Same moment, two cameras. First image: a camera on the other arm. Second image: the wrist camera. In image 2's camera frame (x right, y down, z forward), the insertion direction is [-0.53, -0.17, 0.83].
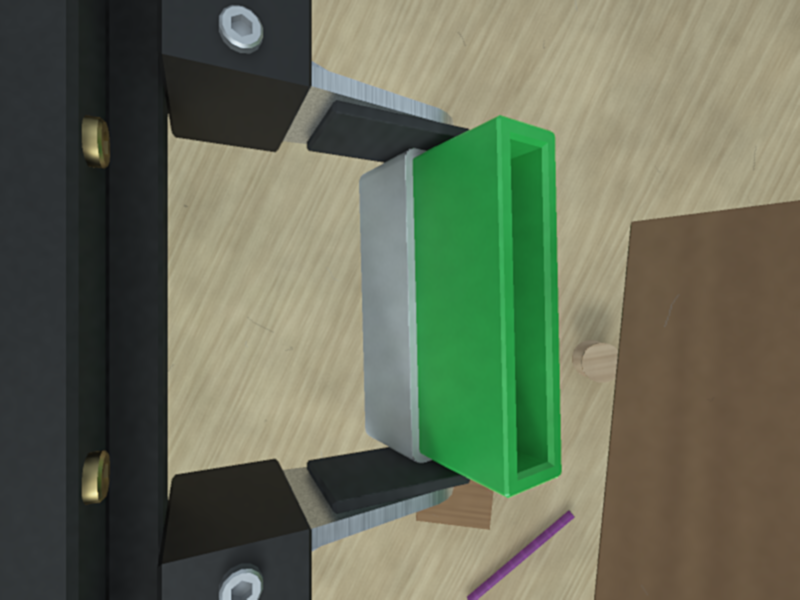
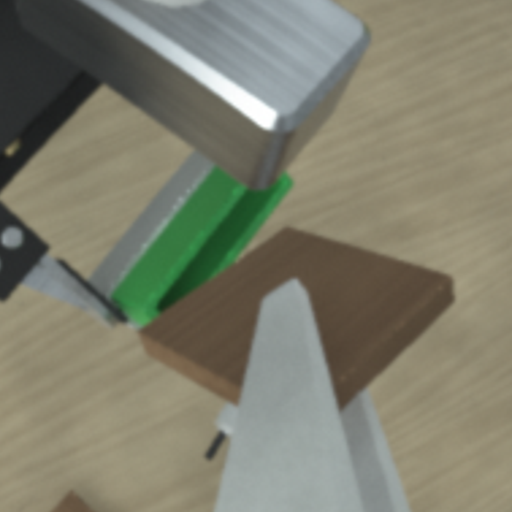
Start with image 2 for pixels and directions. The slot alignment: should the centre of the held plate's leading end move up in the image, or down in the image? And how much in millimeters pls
up, 10.1 mm

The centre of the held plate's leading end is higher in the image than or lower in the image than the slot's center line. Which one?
lower

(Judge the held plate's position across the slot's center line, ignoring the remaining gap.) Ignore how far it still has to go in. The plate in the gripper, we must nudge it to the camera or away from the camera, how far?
Away from the camera, 6.3 mm.

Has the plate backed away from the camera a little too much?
No

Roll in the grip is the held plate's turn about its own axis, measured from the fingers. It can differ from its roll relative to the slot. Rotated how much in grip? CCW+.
-21°

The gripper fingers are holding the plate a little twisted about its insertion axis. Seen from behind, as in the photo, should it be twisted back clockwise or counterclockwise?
Counterclockwise

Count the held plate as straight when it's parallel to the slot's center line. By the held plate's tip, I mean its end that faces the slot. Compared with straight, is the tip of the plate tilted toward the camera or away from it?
The tip is tilted 11° toward the camera.

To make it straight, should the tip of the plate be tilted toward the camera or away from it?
The tip should be tilted 11° away from the camera.

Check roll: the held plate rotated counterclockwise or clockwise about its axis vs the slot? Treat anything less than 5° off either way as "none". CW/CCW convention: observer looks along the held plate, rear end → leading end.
clockwise
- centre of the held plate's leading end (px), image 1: (620, 410)
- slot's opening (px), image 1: (533, 306)
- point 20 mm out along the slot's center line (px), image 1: (697, 307)
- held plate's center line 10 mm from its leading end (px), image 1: (730, 428)
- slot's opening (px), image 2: (223, 242)
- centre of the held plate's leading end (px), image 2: (219, 286)
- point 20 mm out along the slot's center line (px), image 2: (271, 249)
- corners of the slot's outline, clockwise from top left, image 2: (268, 164), (284, 183), (175, 325), (156, 307)
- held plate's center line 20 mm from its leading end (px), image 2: (282, 312)
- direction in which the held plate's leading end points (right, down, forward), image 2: [-0.65, -0.29, 0.70]
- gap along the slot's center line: 12.2 mm
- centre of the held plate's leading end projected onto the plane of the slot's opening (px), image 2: (192, 279)
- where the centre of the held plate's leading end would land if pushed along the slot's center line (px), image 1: (533, 391)
